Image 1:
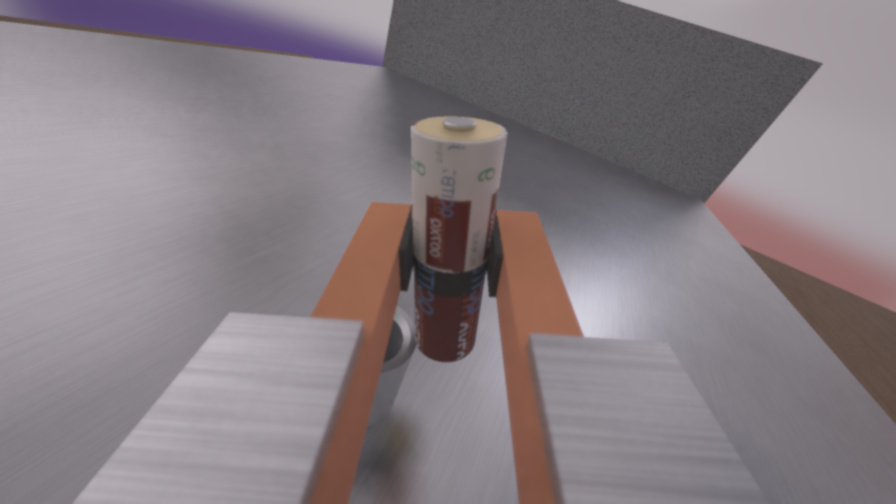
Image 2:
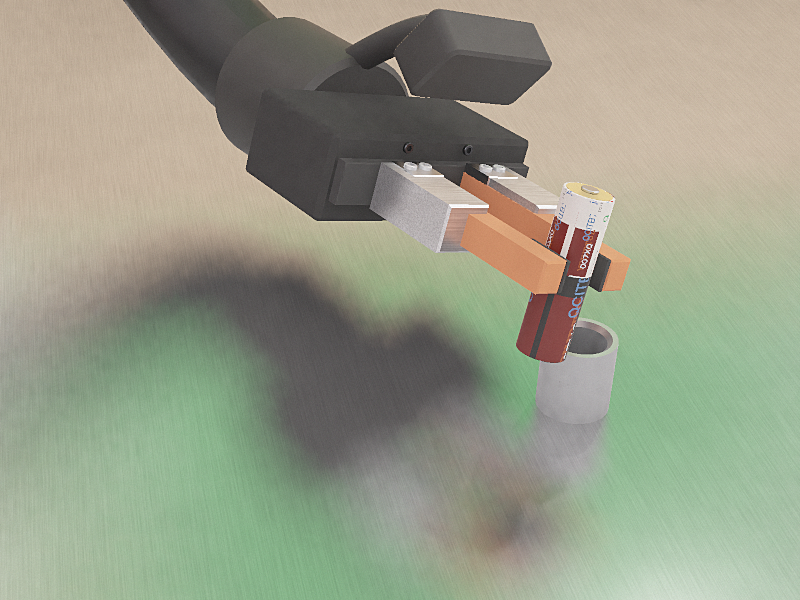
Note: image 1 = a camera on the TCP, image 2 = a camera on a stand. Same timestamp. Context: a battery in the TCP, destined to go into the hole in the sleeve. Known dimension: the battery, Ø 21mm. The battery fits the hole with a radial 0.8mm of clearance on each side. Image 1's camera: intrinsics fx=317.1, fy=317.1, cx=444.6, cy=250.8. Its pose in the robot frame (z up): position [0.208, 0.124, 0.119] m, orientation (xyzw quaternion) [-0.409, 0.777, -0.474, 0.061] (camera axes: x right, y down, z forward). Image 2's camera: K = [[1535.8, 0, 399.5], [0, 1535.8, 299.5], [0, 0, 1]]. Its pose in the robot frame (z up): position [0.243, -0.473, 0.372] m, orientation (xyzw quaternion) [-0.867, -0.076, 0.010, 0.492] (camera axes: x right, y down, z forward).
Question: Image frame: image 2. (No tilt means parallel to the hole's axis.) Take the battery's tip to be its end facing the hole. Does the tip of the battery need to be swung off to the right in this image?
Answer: Yes.
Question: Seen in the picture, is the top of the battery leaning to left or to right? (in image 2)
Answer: right
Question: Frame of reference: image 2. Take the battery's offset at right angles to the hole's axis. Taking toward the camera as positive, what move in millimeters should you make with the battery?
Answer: -19.6 mm
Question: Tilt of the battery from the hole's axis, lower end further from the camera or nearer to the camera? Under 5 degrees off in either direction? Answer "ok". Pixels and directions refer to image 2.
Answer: nearer
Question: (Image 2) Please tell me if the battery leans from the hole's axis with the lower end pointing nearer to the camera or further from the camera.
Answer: nearer
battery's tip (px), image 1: (445, 337)
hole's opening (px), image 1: (371, 331)
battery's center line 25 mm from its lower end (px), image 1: (448, 282)
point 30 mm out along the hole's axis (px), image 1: (389, 262)
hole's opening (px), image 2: (581, 337)
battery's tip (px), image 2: (540, 351)
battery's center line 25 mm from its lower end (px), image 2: (557, 296)
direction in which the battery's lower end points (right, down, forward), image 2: [-0.24, 0.91, 0.35]
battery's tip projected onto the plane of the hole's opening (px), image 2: (539, 357)
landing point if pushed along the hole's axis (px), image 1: (443, 341)
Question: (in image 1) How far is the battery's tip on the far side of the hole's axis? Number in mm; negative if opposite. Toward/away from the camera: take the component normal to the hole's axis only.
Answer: 6.1
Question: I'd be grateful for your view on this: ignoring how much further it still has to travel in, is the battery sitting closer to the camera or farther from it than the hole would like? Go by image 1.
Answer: farther
